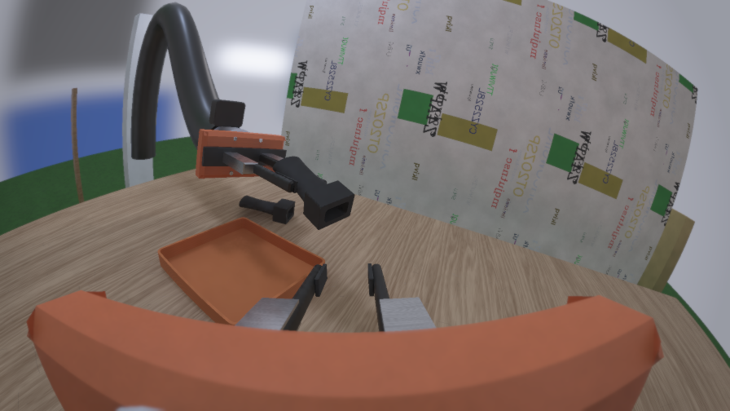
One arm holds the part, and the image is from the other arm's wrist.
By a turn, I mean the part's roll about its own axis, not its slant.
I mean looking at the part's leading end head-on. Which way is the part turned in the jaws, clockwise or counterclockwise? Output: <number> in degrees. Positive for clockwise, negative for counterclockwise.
-17
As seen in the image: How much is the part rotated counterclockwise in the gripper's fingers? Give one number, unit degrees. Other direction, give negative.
17
